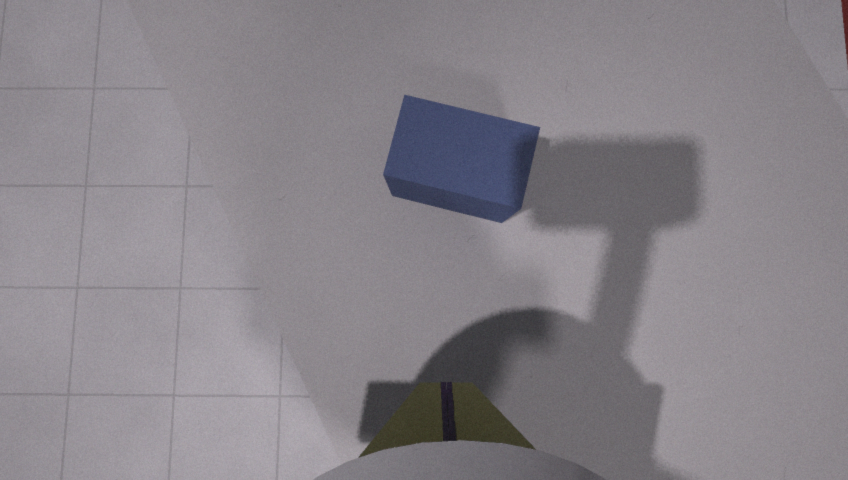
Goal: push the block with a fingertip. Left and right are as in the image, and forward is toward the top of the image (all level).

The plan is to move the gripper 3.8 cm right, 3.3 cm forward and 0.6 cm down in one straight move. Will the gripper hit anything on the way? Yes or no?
No

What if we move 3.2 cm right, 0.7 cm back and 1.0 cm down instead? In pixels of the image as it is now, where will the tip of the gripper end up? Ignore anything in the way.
[541, 401]

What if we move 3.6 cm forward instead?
[445, 270]

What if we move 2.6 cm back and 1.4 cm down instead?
[444, 457]
